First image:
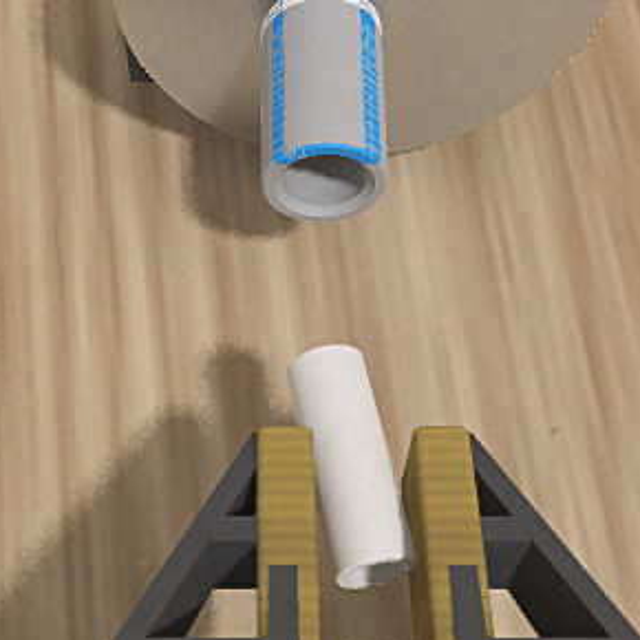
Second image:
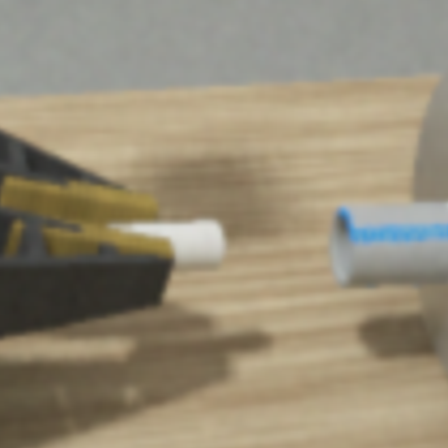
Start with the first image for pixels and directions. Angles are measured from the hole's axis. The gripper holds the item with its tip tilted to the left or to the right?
The tip is tilted to the left.
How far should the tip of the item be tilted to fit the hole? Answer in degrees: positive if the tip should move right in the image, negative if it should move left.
+11°
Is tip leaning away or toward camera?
away
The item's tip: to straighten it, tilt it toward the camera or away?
Toward, by 4°.
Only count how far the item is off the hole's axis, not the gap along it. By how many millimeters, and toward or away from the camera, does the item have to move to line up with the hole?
0.8 mm away from the camera.
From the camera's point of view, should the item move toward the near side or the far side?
Toward the far side.
